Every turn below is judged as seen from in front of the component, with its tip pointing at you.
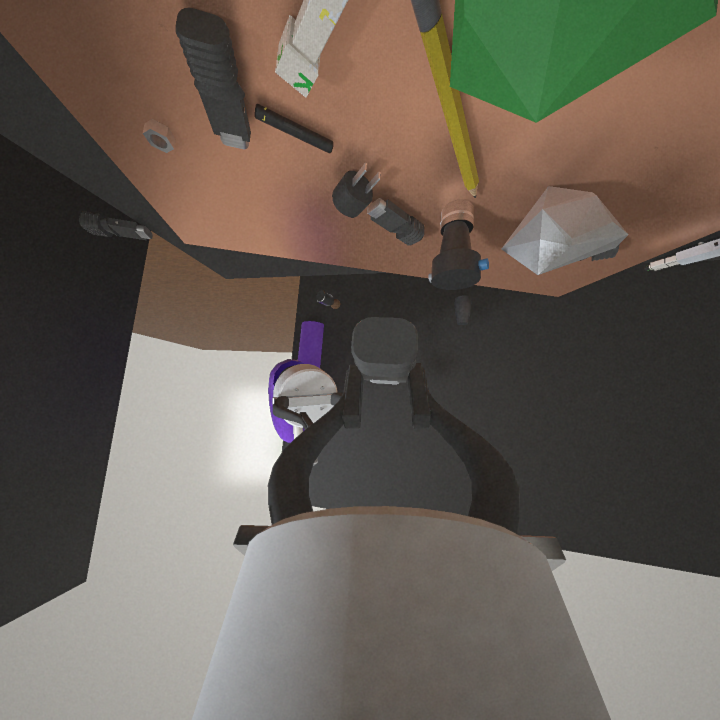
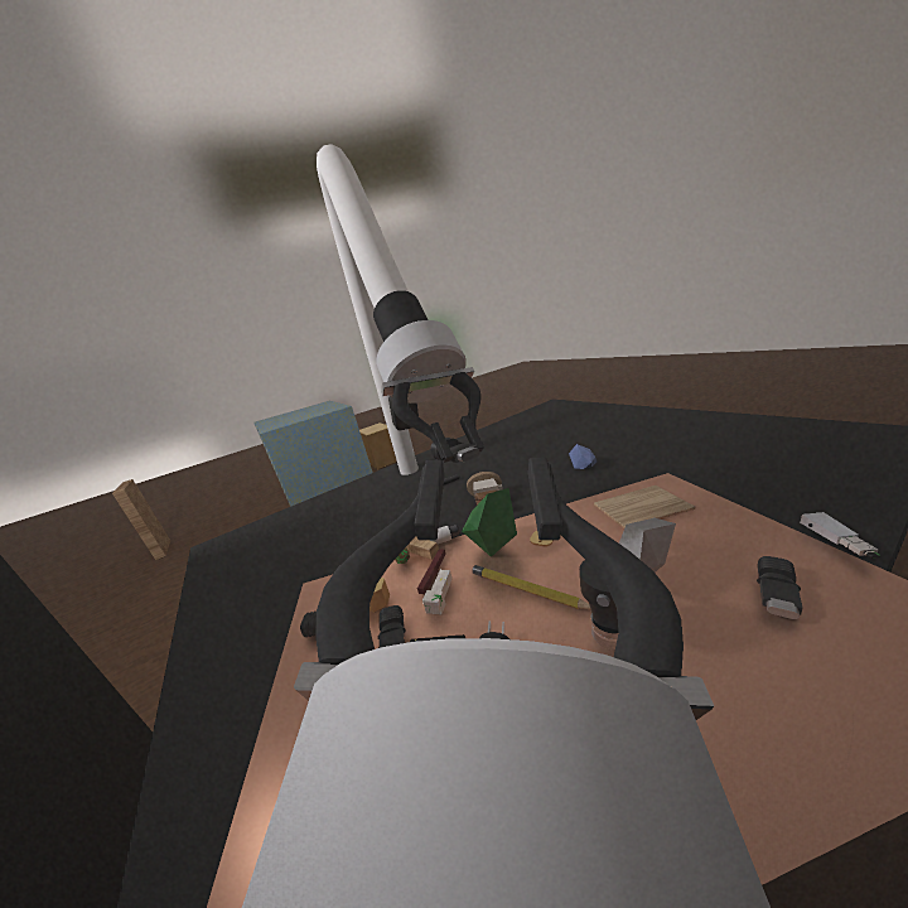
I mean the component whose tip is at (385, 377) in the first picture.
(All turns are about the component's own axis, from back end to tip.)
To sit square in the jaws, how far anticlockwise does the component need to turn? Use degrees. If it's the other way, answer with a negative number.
-4.7

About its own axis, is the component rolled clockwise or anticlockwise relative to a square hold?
Anticlockwise
